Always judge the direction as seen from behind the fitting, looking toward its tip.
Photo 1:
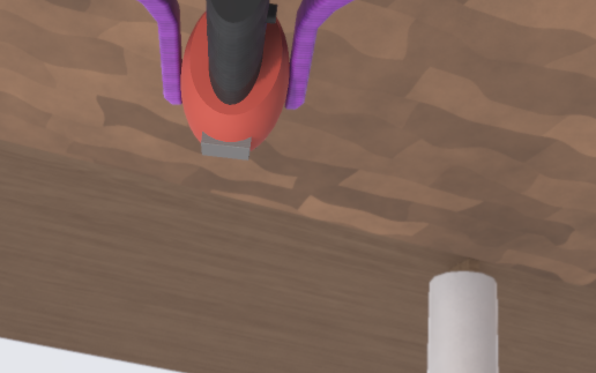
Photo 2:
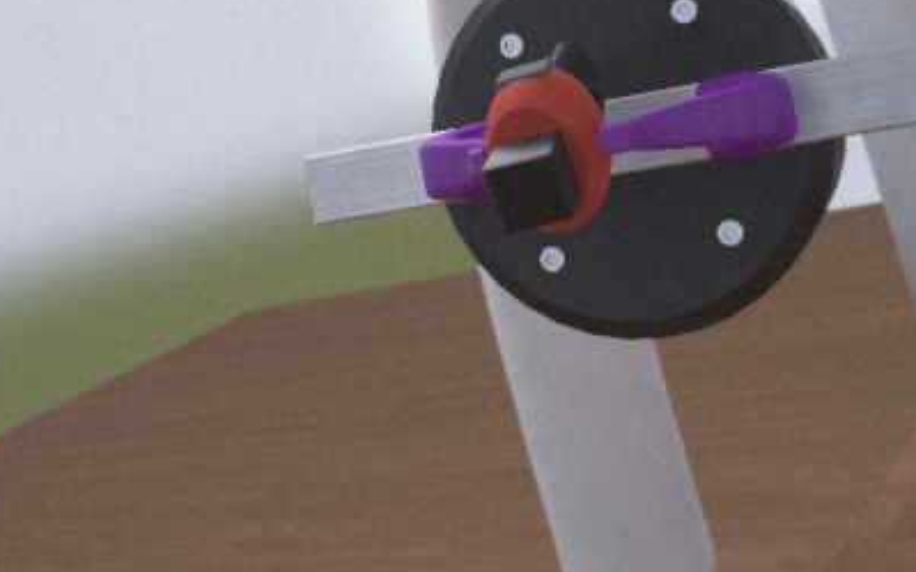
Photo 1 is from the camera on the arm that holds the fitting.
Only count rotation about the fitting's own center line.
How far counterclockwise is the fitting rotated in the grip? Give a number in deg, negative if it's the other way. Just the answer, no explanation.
-4
